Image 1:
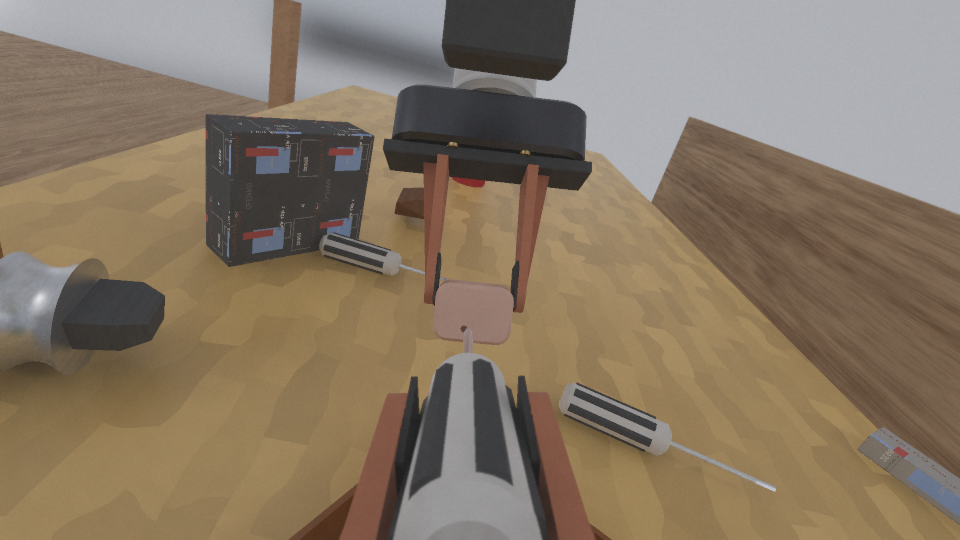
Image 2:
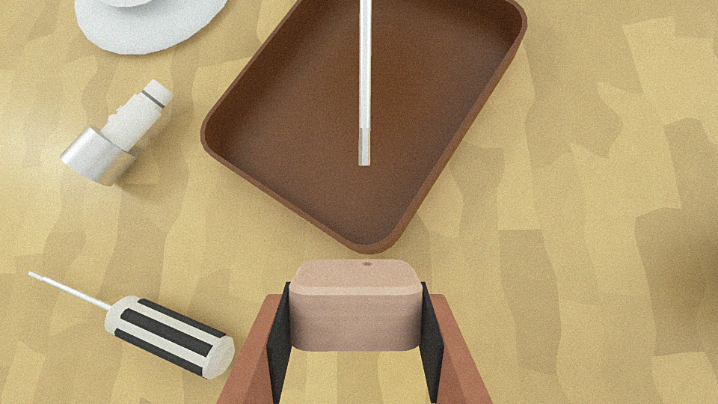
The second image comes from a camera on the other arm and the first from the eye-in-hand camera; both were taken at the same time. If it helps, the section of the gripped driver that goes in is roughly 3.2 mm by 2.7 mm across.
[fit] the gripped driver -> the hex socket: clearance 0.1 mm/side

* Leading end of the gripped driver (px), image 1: [468, 332]
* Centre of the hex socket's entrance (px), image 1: [464, 329]
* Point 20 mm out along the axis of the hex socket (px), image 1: [463, 339]
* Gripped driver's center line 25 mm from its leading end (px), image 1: [468, 350]
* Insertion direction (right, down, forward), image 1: [-0.04, -0.06, 1.00]
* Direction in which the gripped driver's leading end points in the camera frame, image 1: [-0.03, -0.09, 1.00]
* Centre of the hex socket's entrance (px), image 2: [367, 263]
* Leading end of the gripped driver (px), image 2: [364, 165]
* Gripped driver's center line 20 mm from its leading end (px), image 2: [364, 90]
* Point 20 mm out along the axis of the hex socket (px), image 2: [368, 197]
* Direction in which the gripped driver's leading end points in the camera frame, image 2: [-0.01, 1.00, 0.10]
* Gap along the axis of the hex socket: 29.3 mm
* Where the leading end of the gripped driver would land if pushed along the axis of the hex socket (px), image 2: [363, 269]
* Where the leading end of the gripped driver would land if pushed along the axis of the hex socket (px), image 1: [468, 318]
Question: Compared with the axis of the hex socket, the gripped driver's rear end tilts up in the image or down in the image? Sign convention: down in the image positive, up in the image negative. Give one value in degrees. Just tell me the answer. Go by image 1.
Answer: 1
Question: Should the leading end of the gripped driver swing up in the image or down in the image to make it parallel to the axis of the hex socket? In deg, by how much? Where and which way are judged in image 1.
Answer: 1° down
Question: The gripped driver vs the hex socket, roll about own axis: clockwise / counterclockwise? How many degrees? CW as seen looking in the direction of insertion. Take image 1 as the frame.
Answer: Hard to tell from this view: probably between 21° clockwise and 12° counterclockwise. I'd look again from closer, or from another side.
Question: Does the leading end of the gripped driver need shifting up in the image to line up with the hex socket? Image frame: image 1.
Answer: No
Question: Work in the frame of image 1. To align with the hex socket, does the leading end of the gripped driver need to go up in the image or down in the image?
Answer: Down
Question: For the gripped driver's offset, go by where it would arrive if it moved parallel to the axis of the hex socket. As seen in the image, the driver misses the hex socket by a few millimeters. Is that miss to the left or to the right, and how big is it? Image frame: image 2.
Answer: To the left, 1.2 mm
